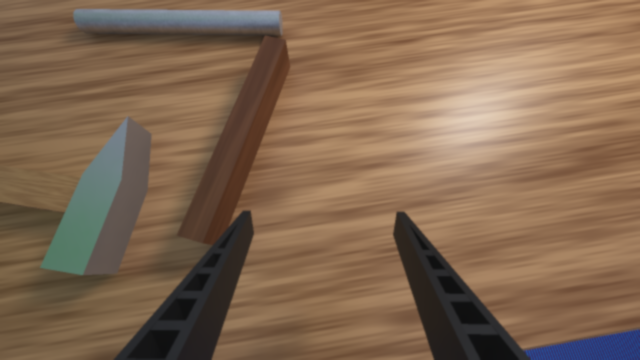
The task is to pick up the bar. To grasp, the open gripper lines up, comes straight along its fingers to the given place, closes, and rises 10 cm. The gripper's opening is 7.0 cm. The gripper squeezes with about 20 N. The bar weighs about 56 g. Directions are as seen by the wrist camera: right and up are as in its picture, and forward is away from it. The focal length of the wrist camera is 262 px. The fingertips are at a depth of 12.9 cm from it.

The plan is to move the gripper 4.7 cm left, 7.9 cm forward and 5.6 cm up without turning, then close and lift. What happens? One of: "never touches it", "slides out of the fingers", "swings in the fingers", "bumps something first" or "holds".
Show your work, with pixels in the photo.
Open fingertips: (218, 135) and (306, 135)
Their height above the table: 1.3 cm
Way in: clear.
The fingers overlap it by 3.3 cm from their tips.
Width at the pads: 2.5 cm
Once gripped, the pads press on it head-on.
Weight: about 56 g
Center of mass: (244, 135)
The pads can hold that.
Answer: holds
